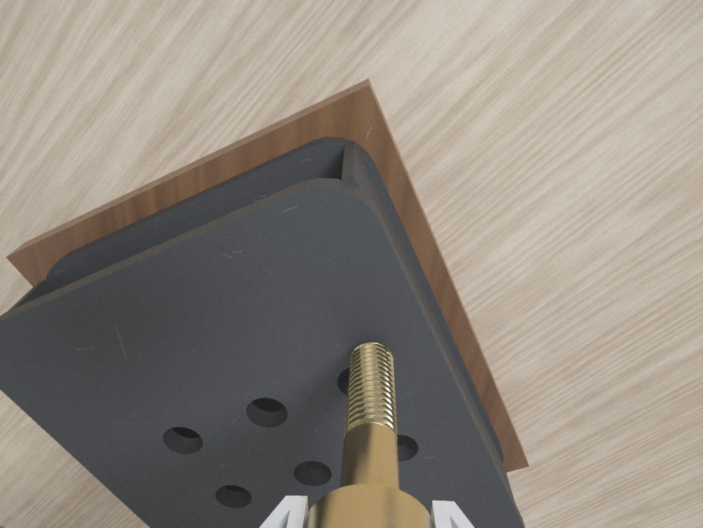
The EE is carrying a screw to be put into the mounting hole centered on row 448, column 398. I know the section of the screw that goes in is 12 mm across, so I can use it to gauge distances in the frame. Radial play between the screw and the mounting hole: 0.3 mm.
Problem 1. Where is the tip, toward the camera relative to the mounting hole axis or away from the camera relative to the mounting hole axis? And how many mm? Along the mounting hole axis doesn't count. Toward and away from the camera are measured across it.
39 mm toward

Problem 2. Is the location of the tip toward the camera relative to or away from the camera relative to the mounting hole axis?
toward

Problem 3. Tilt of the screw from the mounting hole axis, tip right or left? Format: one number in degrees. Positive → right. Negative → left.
1

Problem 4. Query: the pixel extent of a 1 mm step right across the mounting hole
3.2

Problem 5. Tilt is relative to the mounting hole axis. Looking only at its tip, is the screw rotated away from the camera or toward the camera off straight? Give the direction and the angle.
Away from the camera, 5°

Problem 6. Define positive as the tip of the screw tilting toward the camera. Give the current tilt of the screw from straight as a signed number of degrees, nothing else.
-5

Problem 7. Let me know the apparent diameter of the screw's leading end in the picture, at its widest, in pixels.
42

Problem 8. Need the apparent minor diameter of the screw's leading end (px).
35

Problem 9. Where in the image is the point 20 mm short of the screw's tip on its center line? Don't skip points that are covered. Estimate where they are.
(370, 409)

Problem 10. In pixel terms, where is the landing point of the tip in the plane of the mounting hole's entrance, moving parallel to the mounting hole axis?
(371, 354)

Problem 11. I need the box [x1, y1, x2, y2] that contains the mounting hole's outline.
[378, 434, 418, 461]

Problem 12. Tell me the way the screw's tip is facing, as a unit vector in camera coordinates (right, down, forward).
[0.04, -0.42, 0.91]

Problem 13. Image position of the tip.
(371, 359)

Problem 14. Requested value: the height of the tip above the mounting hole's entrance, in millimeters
2
